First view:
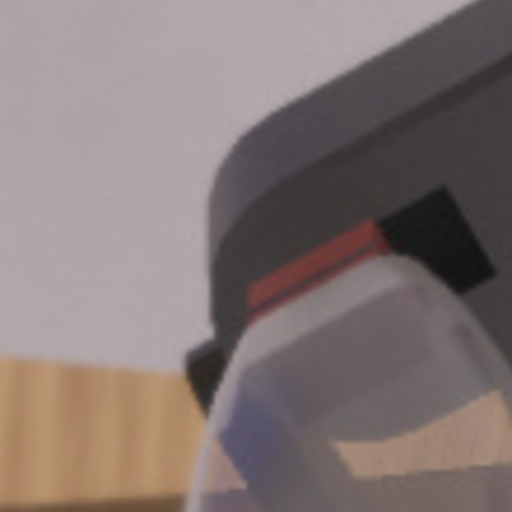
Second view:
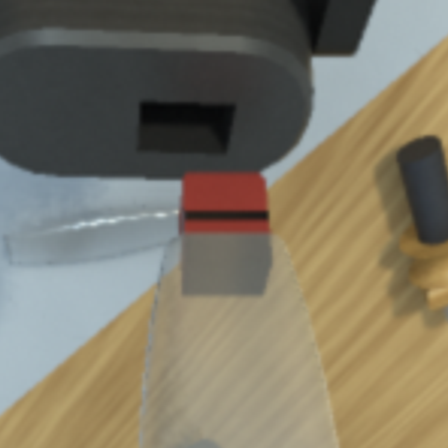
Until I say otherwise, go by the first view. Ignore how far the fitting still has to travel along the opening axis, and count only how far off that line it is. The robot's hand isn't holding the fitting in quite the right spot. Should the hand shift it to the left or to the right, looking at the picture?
It should shift it to the right.

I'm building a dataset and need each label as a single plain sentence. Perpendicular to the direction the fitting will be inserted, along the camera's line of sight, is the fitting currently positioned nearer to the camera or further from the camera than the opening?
It is positioned nearer to the camera.

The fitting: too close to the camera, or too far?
Too close
